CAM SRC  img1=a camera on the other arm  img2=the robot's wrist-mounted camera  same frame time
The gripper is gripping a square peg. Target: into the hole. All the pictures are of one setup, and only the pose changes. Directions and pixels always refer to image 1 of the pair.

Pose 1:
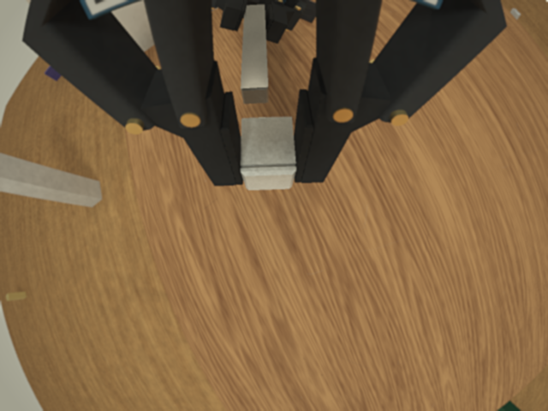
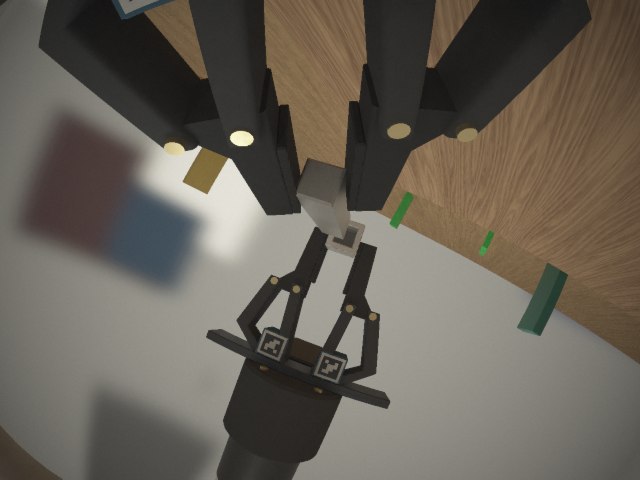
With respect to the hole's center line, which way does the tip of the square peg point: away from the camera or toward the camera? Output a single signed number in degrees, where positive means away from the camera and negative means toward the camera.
3
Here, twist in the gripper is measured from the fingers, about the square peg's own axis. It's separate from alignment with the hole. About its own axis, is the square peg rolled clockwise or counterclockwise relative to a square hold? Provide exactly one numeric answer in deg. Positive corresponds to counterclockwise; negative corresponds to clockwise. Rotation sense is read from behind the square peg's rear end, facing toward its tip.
-22

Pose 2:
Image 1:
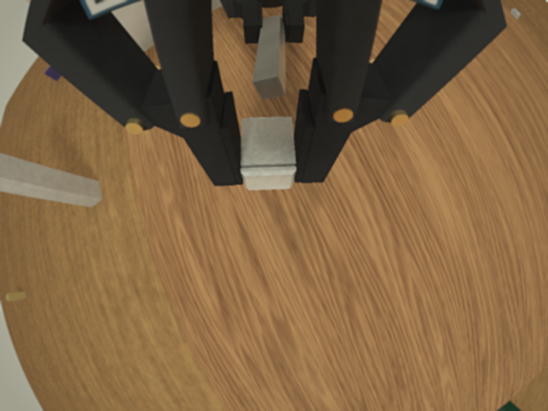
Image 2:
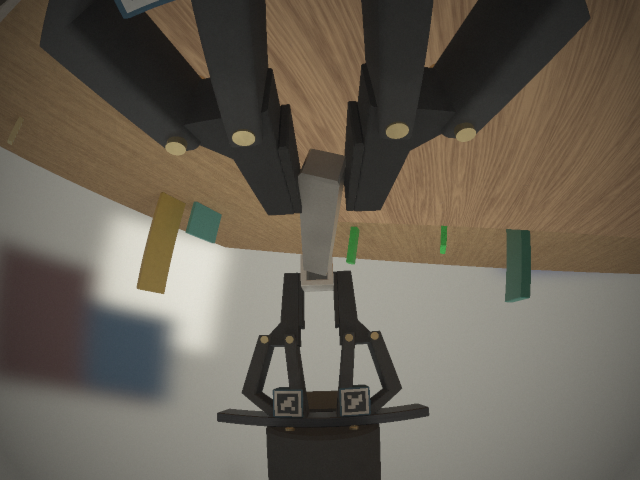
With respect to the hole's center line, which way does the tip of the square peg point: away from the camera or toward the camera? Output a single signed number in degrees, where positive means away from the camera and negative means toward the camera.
-8
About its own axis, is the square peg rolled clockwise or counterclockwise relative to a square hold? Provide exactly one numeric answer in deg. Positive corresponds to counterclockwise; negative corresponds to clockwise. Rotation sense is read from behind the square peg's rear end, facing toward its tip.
-17

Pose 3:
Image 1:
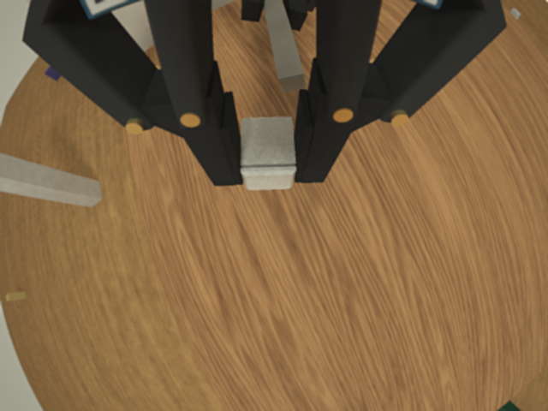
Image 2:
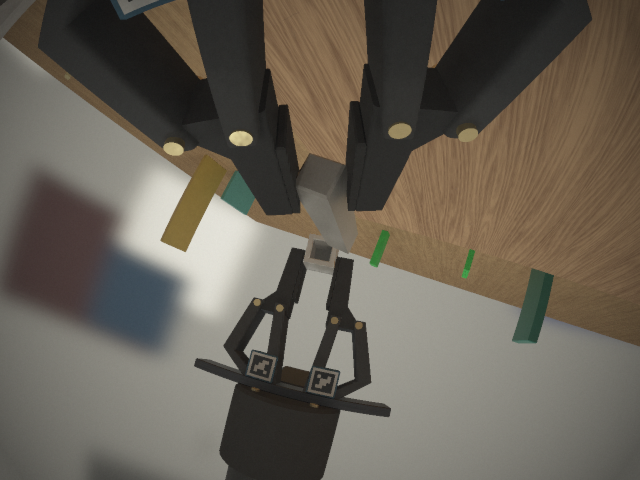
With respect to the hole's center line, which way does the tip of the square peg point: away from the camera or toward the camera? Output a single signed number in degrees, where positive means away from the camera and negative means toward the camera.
6
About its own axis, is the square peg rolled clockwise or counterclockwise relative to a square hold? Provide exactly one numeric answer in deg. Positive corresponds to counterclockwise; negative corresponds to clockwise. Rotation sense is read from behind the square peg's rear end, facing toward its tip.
-29

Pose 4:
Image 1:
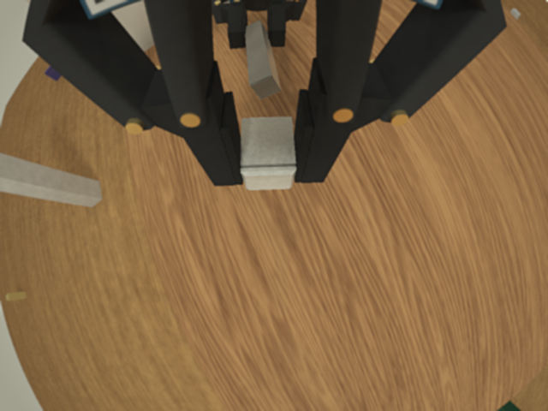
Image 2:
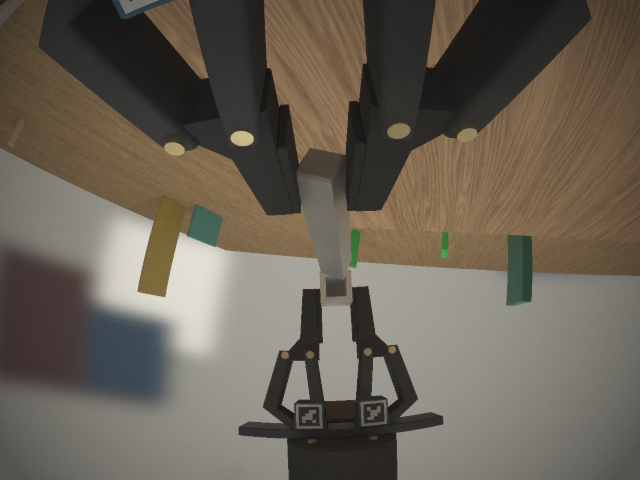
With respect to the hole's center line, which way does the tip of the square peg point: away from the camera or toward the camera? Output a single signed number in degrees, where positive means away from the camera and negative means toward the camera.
-10
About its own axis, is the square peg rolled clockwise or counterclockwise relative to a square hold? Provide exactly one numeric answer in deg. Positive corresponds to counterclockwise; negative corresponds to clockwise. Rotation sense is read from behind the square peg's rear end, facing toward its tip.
-24

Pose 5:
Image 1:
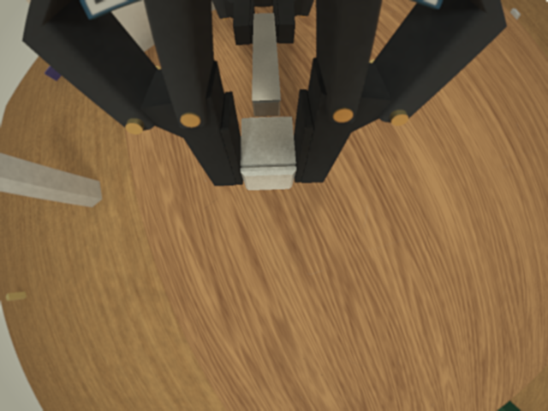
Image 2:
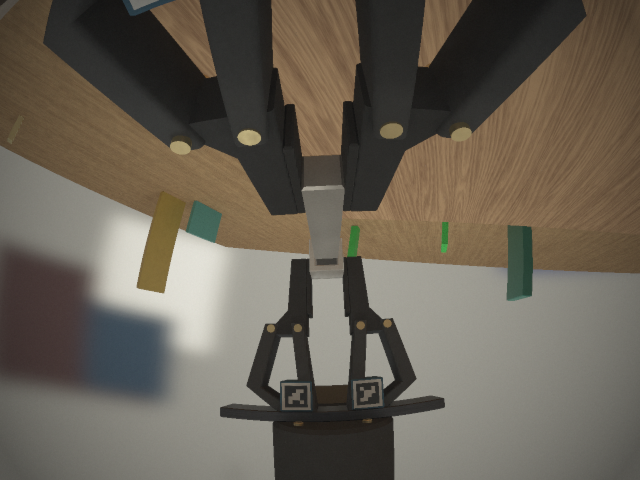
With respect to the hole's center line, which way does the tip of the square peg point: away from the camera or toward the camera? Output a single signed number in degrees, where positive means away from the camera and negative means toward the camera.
1
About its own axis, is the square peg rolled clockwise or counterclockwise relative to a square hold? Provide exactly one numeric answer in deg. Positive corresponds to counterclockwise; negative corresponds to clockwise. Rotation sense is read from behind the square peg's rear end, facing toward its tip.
0

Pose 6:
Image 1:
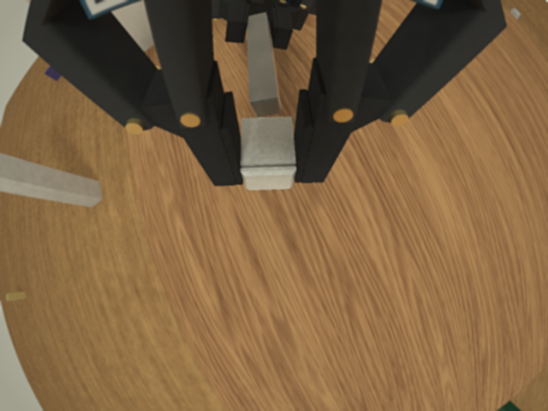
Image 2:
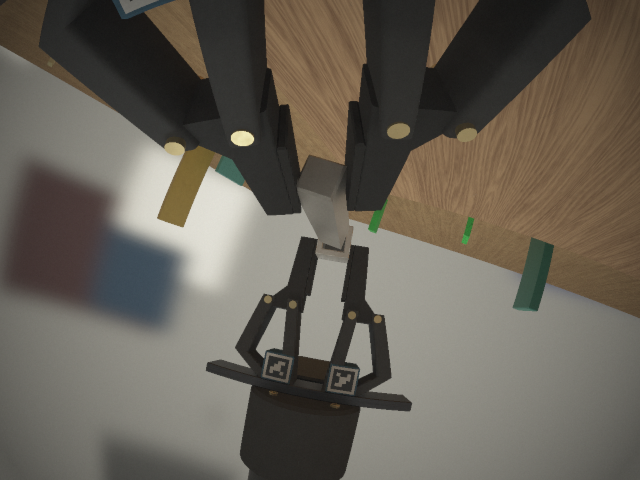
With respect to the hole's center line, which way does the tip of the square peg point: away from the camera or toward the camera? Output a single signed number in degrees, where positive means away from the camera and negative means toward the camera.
0
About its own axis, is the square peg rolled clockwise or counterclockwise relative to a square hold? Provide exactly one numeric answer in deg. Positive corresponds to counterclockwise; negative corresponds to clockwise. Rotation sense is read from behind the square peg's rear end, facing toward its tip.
-24
